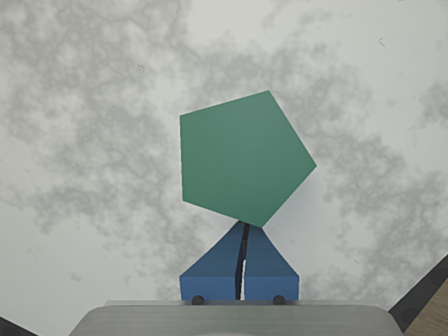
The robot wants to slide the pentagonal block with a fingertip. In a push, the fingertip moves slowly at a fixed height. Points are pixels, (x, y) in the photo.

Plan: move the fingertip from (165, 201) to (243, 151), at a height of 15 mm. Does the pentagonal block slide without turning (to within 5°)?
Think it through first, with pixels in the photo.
In the photo, it goes mostly right.
The center of mass is at (244, 152).
The push's line passes through the center of mass.
Pushing right, through the center of mass, slides it with almost no turn.
Answer: Yes
